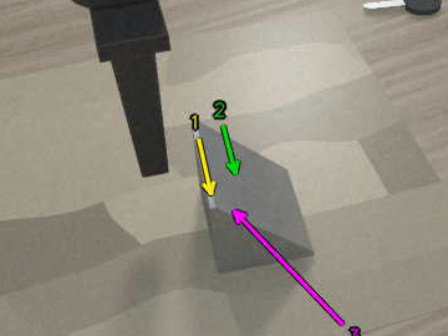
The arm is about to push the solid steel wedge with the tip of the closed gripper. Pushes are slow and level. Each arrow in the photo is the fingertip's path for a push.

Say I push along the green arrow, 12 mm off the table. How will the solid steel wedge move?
It slides along with almost no turn.
